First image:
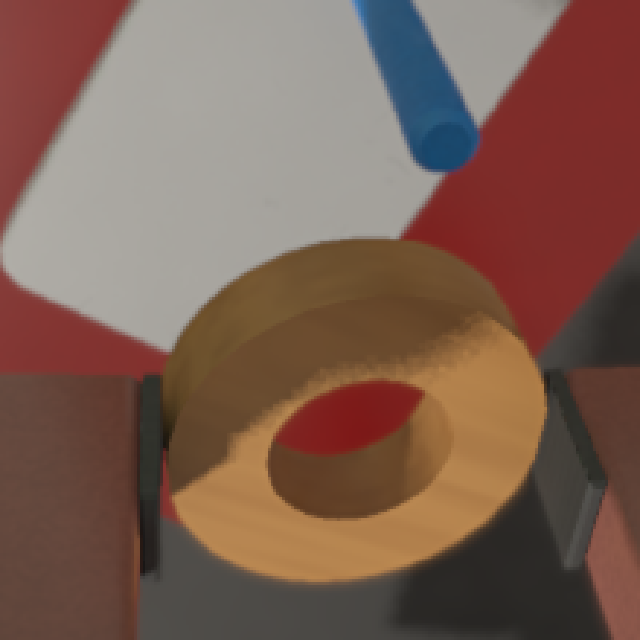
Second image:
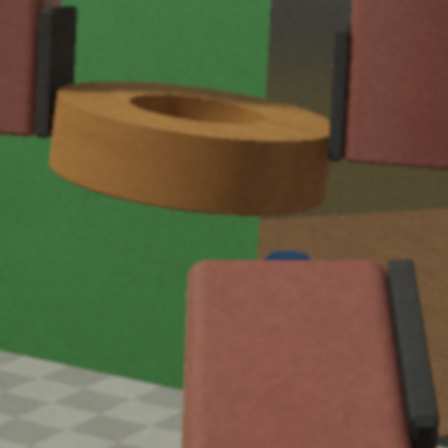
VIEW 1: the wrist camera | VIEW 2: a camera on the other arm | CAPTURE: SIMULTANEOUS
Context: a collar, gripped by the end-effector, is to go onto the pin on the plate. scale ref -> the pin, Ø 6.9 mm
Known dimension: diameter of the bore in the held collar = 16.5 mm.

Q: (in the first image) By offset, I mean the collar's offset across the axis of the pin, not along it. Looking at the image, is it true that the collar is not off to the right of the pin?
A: Yes
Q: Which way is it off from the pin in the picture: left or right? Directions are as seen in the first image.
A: Left
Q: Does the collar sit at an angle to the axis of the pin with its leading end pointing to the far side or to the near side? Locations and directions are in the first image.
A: near side
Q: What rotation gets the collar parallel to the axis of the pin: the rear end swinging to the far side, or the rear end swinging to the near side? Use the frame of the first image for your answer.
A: near side
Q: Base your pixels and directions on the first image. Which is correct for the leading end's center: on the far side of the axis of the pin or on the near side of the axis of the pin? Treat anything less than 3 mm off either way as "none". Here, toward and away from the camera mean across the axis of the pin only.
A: far side
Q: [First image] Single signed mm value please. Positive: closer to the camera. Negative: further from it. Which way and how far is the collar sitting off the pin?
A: -14.5
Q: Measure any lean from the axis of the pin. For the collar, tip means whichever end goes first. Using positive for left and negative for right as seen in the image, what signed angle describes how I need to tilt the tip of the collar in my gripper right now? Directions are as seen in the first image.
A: -4°
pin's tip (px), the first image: x=446, y=146
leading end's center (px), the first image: x=341, y=389
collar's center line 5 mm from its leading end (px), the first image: x=352, y=425
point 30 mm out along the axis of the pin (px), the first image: x=525, y=336
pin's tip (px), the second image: x=289, y=254
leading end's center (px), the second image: x=188, y=179
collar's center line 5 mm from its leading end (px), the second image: x=193, y=138
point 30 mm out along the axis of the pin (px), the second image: x=301, y=27
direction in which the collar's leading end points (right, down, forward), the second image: [-0.13, 0.98, 0.12]
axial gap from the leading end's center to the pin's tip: 12.1 mm
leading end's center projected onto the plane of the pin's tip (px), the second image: x=183, y=278
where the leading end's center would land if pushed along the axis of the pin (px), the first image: x=327, y=313
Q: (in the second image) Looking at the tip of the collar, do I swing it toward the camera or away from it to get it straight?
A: Toward
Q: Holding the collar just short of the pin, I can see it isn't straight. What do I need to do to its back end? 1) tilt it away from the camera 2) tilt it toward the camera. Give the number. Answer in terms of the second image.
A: 1
